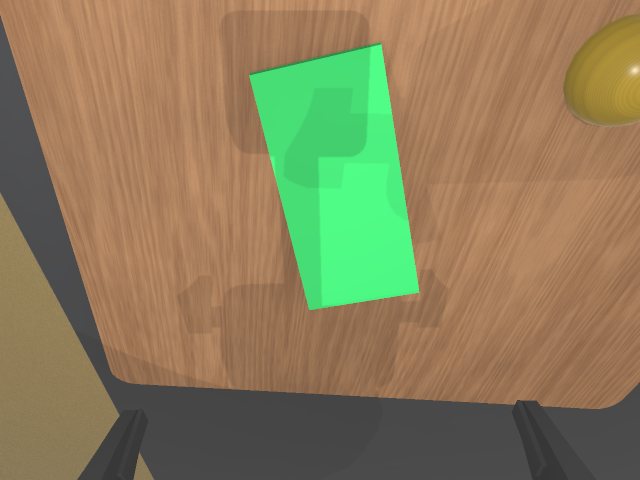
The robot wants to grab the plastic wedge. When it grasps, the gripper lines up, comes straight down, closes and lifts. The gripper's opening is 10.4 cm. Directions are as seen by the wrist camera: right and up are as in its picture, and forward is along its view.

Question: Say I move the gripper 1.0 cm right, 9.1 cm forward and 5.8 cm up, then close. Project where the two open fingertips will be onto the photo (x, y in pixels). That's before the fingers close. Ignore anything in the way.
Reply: (238, 222) and (452, 216)

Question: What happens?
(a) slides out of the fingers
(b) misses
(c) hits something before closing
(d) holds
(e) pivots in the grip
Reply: d
